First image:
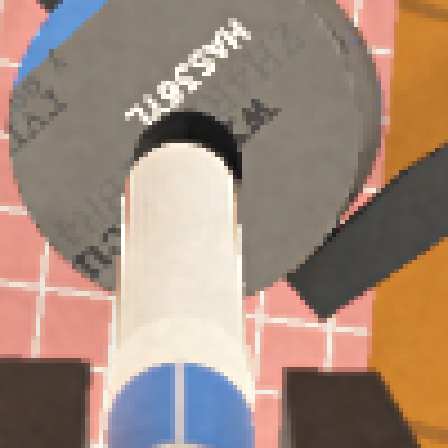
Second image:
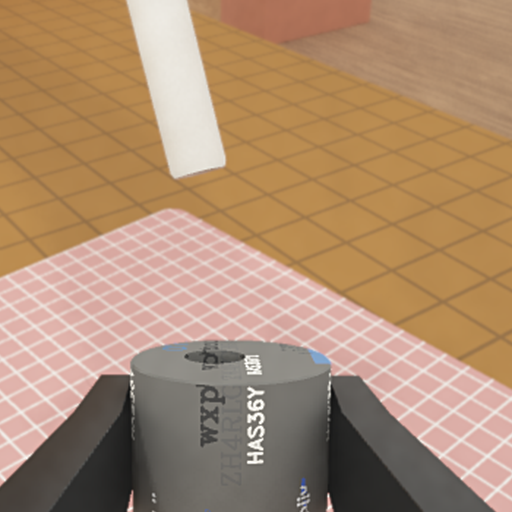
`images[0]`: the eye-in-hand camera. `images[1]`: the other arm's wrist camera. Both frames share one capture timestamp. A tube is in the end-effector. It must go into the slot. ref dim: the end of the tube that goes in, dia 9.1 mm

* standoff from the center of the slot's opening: 31 mm

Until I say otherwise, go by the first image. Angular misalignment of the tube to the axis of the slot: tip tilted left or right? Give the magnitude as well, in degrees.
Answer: 7.5 deg left
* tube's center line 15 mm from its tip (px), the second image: (176, 79)
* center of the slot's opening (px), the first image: (187, 165)
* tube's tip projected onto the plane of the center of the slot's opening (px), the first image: (223, 169)

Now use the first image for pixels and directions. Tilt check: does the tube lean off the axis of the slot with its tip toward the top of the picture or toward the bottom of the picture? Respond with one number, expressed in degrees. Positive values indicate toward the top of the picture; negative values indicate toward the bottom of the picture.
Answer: 12.4

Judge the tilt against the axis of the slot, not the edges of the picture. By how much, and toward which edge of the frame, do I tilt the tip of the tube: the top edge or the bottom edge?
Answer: 12.4° toward the bottom edge
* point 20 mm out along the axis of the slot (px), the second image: (215, 238)
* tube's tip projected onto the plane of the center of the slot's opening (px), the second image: (199, 359)
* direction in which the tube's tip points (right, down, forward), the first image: [0.00, -0.32, 0.95]
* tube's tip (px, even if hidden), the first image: (180, 193)
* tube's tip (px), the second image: (199, 172)

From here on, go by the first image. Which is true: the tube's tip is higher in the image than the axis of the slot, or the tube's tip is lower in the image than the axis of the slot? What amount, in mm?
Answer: 0 mm
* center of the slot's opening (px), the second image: (214, 356)
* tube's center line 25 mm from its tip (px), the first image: (180, 294)
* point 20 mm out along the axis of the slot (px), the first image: (156, 180)

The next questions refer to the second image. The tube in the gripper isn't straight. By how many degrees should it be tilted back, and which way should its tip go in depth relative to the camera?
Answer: 3.0°, tip away from the camera
